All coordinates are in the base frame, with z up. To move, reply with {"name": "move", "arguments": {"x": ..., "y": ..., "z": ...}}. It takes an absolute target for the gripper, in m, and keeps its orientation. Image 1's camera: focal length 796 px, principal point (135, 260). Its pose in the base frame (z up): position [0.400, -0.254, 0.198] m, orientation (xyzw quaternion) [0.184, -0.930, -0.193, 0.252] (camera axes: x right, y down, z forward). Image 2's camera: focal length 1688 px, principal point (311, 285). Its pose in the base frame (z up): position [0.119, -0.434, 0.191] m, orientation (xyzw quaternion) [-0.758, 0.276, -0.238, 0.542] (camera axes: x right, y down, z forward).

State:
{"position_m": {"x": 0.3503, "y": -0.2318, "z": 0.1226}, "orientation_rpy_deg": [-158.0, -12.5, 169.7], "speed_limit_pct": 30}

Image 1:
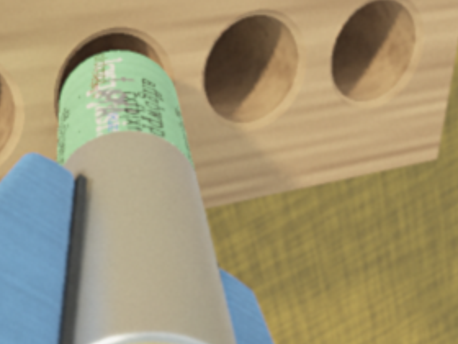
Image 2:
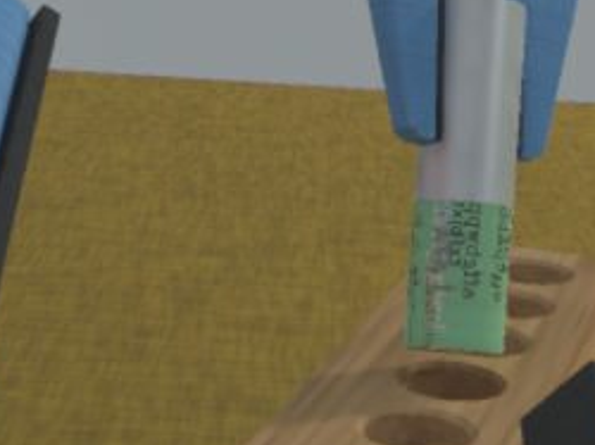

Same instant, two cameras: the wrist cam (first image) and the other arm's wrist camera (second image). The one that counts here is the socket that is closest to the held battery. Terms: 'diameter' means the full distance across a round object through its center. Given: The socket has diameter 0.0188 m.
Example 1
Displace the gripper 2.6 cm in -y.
{"name": "move", "arguments": {"x": 0.3503, "y": -0.2578, "z": 0.1226}}
